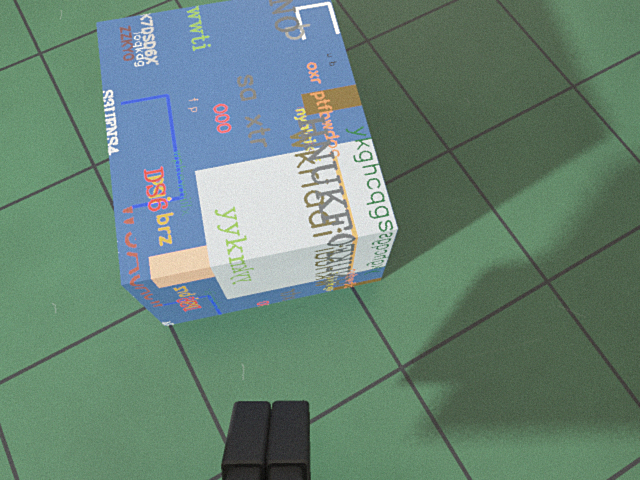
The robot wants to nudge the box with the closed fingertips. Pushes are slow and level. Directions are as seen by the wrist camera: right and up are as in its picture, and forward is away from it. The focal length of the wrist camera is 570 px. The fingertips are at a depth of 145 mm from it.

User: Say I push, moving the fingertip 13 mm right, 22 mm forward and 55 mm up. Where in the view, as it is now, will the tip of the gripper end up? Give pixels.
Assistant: (324, 225)

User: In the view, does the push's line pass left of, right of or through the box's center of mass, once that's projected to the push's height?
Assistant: Right of it

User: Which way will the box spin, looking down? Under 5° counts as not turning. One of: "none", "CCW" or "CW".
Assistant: CCW

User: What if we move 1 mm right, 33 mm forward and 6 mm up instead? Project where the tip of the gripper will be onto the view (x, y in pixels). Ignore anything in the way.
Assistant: (285, 386)

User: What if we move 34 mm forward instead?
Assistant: (282, 403)
